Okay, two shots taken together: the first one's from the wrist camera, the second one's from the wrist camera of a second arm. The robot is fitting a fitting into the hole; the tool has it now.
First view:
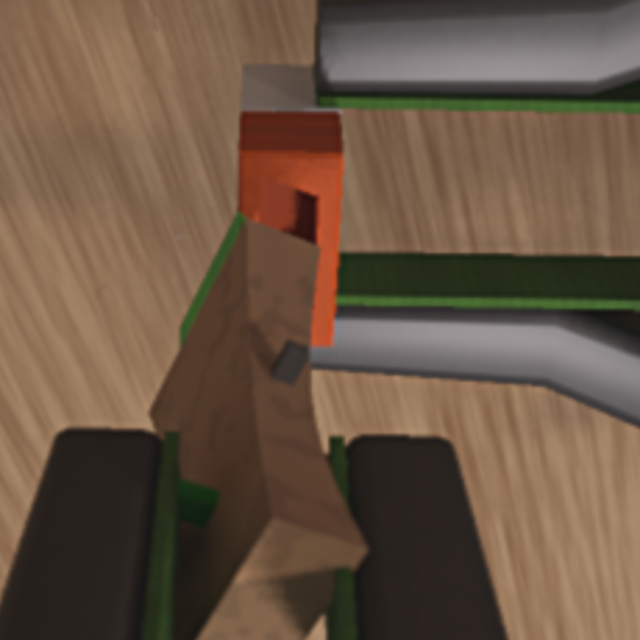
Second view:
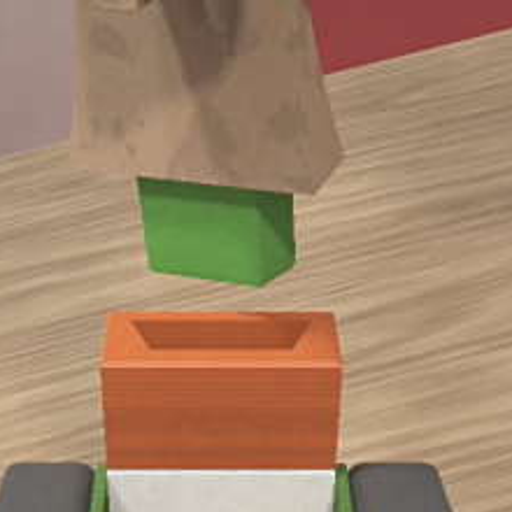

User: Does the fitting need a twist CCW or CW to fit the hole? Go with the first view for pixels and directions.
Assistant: It needs a 24° twist CCW.
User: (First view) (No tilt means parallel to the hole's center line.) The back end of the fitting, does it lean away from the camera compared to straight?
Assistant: Yes
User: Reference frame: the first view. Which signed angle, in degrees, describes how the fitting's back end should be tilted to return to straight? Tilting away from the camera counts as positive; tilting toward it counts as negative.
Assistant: -5°
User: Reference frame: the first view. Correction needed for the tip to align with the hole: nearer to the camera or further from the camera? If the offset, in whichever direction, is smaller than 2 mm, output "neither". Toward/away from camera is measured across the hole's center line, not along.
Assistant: neither
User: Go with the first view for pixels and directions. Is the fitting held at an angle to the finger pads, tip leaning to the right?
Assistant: No
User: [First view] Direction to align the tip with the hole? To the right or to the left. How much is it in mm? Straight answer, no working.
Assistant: 5.6 mm right
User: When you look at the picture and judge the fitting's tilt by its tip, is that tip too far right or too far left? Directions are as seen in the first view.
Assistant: The tip is too far left.
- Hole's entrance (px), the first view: (287, 254)
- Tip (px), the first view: (227, 275)
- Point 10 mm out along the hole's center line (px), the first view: (287, 304)
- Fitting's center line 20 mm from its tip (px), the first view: (235, 403)
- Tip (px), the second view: (214, 269)
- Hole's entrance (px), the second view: (221, 335)
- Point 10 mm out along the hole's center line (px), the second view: (221, 222)
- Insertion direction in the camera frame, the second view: [0.00, 0.78, 0.62]
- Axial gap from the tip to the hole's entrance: 3.4 mm
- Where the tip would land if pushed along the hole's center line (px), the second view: (214, 305)
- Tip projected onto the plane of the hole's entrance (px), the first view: (228, 259)
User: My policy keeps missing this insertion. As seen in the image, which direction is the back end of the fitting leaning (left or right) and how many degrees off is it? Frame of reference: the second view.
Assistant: Left, 5 degrees
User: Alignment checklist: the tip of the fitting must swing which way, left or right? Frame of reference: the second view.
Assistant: left
